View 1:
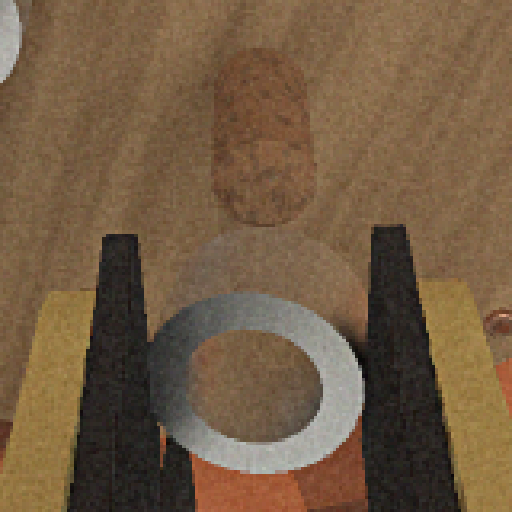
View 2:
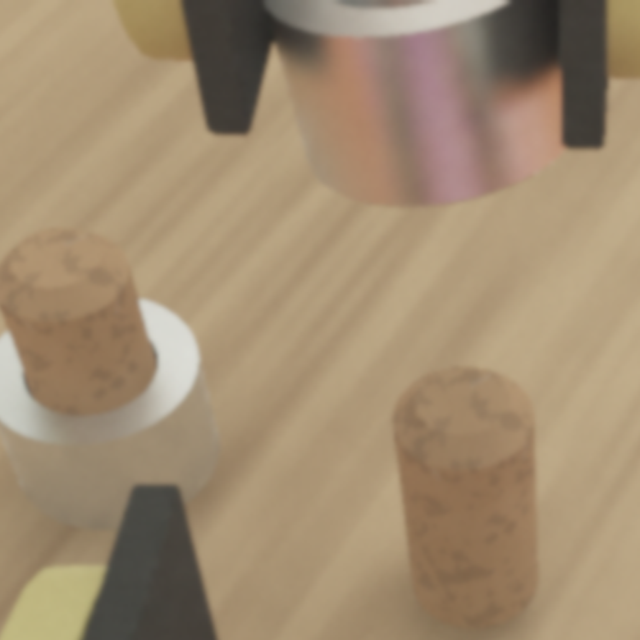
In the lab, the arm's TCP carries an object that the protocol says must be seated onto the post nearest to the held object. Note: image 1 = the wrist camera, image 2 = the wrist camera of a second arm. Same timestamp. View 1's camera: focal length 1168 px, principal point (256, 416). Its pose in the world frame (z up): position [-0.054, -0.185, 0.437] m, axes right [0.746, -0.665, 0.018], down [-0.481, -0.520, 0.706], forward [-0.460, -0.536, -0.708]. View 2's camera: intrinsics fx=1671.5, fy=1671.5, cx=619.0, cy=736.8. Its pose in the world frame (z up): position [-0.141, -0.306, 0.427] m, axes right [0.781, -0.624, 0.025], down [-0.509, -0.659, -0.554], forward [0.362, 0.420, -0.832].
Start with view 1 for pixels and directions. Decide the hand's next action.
Tilt the object's tail end 8.1 deg right and 8.1 deg to the far side, pivoting on its leading end. Shift the object 1.9 mm to the far side. Then guide it straight on.
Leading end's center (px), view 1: (268, 316)
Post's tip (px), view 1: (264, 195)
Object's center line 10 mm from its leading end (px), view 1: (253, 385)
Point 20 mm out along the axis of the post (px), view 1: (270, 330)
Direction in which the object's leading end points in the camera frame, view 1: [0.13, -0.60, 0.79]
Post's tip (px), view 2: (462, 399)
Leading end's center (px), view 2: (445, 135)
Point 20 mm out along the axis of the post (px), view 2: (444, 160)
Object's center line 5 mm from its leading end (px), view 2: (428, 55)
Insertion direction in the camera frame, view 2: [-0.02, 0.55, 0.83]
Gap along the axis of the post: 20.4 mm
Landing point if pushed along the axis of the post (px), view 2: (462, 380)
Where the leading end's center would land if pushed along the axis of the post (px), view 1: (263, 178)

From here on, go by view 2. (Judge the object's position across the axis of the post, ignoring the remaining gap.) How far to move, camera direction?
1.8 mm toward the camera.
